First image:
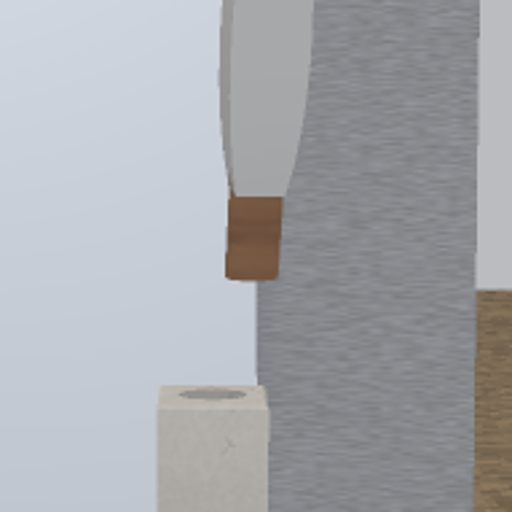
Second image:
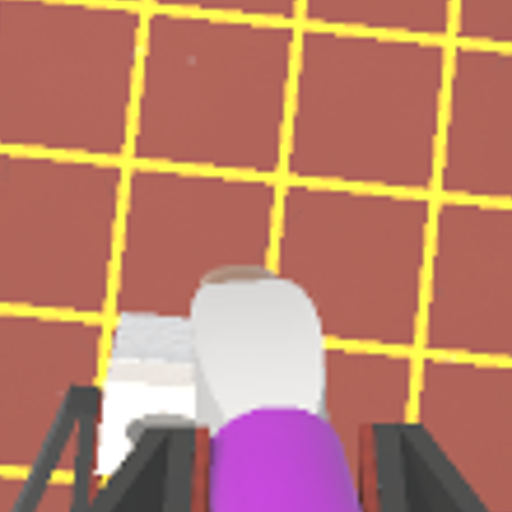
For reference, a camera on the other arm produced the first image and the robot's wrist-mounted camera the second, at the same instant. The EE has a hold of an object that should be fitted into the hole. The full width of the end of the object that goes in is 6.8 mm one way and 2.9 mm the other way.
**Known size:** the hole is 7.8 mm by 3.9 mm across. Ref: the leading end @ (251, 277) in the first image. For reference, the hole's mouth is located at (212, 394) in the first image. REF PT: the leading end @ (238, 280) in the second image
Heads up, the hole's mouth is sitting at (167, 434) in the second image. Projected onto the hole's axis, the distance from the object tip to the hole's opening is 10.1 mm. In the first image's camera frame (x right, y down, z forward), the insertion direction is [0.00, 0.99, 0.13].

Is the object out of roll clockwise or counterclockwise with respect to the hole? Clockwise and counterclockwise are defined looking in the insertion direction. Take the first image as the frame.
counterclockwise
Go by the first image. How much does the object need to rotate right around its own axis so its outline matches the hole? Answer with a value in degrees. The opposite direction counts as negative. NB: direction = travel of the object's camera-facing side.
-8.8
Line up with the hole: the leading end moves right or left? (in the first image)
left
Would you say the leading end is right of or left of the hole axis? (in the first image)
right
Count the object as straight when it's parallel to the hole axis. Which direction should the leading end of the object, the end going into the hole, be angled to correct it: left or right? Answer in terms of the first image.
right
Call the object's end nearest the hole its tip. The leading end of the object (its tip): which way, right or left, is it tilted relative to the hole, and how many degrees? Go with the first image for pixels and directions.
Left, 2.7°
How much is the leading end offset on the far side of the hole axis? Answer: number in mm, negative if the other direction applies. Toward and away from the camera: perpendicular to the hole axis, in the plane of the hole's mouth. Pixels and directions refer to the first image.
16
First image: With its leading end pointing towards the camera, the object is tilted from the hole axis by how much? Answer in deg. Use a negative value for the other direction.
-5.6
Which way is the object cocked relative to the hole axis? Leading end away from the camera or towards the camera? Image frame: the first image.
away
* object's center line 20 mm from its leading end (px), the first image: (260, 119)
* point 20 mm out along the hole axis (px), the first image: (213, 219)
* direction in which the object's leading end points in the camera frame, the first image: [-0.05, 0.97, 0.23]
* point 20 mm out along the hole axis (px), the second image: (164, 485)
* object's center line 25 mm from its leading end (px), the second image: (254, 360)
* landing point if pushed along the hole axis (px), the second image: (236, 264)
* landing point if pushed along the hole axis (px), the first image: (251, 356)
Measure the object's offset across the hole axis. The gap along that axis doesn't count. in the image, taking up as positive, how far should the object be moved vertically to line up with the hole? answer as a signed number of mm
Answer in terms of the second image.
-15 mm
